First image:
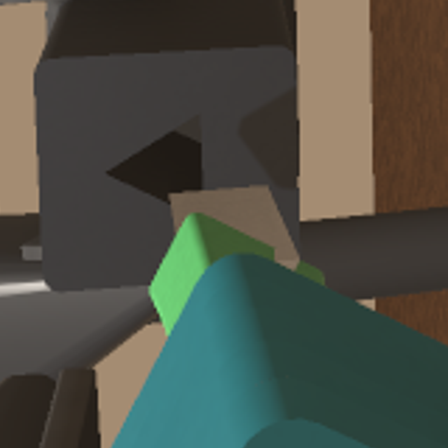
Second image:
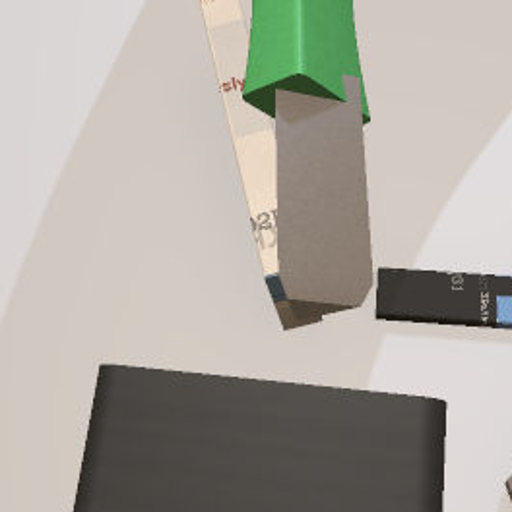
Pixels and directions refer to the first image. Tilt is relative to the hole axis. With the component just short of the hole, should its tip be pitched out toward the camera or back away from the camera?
Out toward the camera
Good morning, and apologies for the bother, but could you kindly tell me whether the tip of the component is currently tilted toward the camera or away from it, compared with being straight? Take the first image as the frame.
Away
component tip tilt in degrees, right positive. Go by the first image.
-4.0
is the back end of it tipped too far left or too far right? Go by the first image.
right
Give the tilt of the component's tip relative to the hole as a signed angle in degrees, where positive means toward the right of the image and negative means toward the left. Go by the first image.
-4.0°
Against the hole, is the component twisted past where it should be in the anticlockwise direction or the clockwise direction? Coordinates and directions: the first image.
clockwise
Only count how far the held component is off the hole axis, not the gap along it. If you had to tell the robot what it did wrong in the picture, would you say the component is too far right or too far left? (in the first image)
I'd say it's too far right.
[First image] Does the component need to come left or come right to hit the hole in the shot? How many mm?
Left, 4.5 mm
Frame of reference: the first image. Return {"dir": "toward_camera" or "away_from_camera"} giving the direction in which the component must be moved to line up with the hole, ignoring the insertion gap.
{"dir": "toward_camera"}
